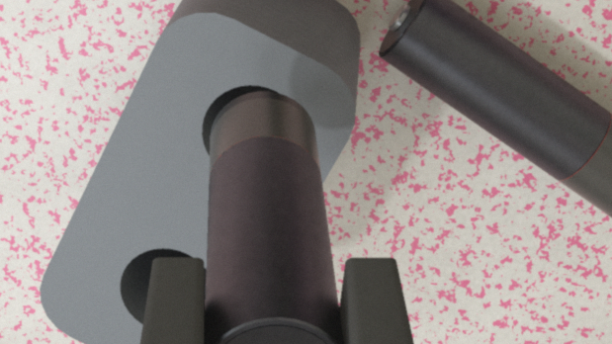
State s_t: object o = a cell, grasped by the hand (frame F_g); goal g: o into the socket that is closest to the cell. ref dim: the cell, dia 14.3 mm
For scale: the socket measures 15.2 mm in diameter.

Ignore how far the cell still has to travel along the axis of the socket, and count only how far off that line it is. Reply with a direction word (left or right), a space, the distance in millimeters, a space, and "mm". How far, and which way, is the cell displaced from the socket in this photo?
right 2 mm

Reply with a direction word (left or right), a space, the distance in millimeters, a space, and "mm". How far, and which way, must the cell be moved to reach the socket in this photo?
left 2 mm

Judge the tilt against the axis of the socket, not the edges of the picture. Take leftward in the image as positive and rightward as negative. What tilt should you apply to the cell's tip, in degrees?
-8°

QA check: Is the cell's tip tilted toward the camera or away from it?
The tip is tilted 5° toward the camera.

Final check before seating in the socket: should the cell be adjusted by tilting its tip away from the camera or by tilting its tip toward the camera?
It should be adjusted by tilting its tip 5° away from the camera.

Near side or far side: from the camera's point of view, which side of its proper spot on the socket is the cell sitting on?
Near side
